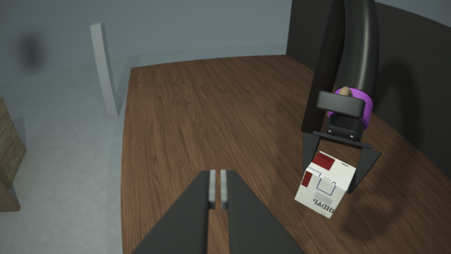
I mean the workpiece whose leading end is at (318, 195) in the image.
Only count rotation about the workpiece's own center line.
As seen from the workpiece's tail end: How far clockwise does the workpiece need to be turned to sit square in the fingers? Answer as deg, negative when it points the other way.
13
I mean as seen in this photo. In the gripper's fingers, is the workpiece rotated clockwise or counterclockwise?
Clockwise
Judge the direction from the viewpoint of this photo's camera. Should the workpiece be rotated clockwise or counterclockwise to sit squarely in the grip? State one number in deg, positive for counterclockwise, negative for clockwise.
13
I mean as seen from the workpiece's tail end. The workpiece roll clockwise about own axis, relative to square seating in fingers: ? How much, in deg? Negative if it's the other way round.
-13
